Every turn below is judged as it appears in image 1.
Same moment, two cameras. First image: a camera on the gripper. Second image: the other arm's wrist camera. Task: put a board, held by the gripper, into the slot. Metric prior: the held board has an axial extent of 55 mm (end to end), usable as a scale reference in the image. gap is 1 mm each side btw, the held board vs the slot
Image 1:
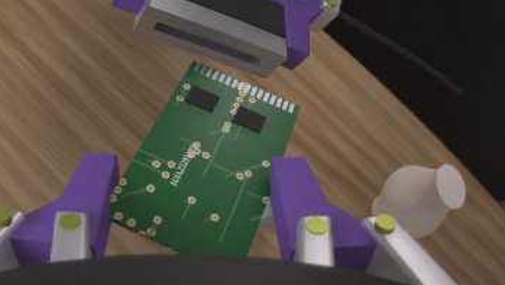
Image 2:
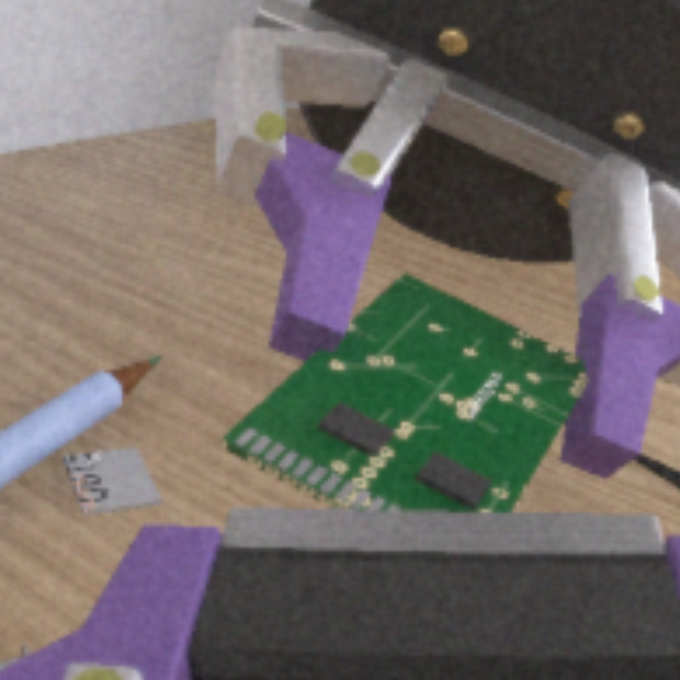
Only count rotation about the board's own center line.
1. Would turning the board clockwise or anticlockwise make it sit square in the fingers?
anticlockwise
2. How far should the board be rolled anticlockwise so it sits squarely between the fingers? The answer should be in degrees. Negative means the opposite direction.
9
